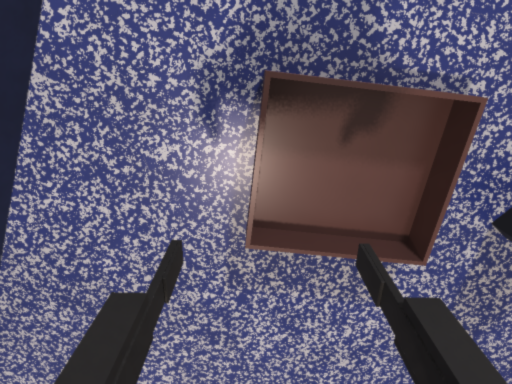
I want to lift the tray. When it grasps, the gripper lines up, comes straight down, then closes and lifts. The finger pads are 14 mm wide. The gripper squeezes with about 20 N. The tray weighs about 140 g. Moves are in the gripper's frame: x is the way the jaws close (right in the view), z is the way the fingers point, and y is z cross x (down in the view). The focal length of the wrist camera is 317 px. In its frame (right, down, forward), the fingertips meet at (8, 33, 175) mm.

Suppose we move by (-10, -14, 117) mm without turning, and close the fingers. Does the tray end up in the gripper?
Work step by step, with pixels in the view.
Open fingertips: (199, 164) and (309, 166)
Their height above the table: 11 mm
Way in: clear.
The fingers overlap it by 25 mm from their tips.
Width at the pads: 4 mm
Once gripped, the pads press on it head-on.
Weight: about 140 g
Center of mass: (347, 170), 80 mm horizontally from the middle of where it's gripped
The pads can hold that.
Answer: Yes

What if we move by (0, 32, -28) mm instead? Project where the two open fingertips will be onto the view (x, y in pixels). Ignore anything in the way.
(175, 336) and (364, 339)

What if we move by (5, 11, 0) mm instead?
(193, 267) and (363, 270)

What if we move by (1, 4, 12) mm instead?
(188, 245) and (350, 248)

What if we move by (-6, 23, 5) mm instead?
(177, 279) and (339, 282)

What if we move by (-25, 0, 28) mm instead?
(153, 225) and (305, 228)

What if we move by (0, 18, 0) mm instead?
(184, 277) and (352, 280)

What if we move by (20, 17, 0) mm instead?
(220, 277) and (388, 279)

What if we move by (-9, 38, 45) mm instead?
(186, 261) and (318, 264)
